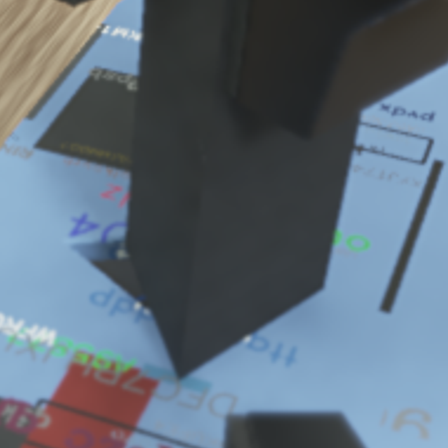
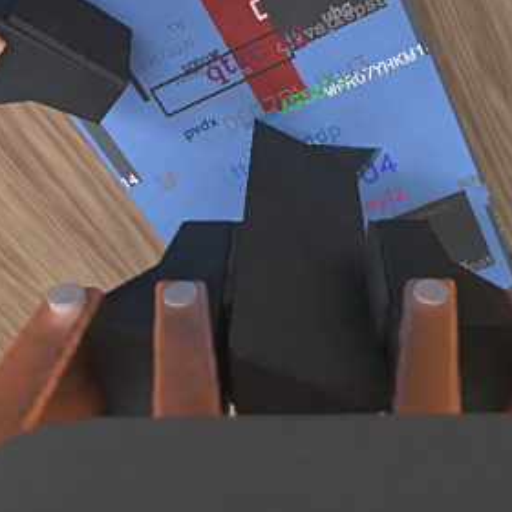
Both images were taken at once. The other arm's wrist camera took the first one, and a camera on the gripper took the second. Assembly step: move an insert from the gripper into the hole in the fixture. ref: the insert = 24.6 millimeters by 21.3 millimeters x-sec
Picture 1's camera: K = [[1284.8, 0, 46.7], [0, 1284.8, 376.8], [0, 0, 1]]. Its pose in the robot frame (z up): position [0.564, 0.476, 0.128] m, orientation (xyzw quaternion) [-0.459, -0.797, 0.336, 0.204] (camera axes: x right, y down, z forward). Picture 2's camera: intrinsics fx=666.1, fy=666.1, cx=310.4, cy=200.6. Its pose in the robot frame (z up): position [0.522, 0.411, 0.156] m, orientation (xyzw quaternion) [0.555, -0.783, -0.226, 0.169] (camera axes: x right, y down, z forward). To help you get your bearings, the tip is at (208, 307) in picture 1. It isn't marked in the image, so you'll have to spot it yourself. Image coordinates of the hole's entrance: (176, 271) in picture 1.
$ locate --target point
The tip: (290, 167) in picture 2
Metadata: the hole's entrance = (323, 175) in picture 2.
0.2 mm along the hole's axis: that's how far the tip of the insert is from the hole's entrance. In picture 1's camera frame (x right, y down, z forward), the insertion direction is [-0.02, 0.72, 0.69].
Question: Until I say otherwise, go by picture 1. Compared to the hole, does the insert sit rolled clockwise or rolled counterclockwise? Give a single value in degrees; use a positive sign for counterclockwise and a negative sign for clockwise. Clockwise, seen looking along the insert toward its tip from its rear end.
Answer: -26

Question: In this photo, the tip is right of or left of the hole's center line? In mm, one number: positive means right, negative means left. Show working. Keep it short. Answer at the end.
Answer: Tip at (208, 307), hole at (176, 271)
Gap along the axis ≈ 0.2 mm
Pushed straight in, it lands at (208, 308)
Its miss has a component of 35.4 px right
Scale that way ≈ 8.44 px/mm
Offset = 35.4 / 8.44 = 4.2 mm
Answer: 4.2

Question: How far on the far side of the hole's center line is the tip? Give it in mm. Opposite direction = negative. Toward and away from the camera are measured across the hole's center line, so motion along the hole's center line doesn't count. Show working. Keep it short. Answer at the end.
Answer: Picture 1: tip at (208, 307), hole at (176, 271)
Picture 2: tip at (290, 167), hole at (323, 175)
Let g be the gap along the axis, d the offset away from picture 1's camera, and s the offset to the right in picture 1
s ≈ 4.2 mm
In picture 1 it looks -3.7 mm out along the axis: 0.78 g + 0.62 d - 0.01 s = -3.7
In picture 2 it looks -7.0 mm across the axis (right is positive): 0.59 d - 0.81 s = -7.0
Solving: g = 0.2 mm, d = -6.1 mm
Answer: -6.1

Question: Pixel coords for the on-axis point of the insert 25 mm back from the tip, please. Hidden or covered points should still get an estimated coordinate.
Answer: (233, 123)

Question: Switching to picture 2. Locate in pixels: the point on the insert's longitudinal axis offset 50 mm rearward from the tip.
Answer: (288, 331)

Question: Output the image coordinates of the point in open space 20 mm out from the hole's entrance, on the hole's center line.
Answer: (326, 227)

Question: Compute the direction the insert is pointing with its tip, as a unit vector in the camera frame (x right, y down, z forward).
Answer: [-0.02, -0.55, 0.84]

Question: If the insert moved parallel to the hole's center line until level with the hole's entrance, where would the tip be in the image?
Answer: (290, 167)

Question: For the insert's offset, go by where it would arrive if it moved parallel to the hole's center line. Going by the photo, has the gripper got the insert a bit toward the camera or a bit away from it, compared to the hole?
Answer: A bit toward the camera, 2.2 mm.

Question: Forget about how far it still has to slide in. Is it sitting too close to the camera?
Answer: Yes

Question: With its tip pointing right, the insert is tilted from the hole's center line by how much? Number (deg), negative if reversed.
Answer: 0
